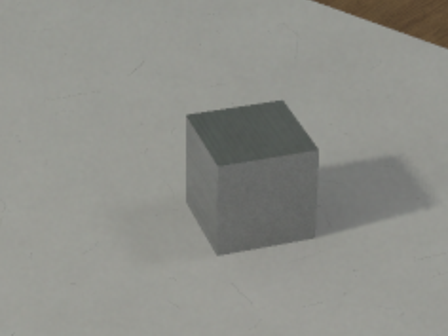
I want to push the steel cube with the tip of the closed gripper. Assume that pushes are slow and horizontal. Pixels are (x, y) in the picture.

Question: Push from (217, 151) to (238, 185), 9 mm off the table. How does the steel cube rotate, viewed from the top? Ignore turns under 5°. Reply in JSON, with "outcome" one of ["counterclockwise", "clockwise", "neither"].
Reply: {"outcome": "neither"}
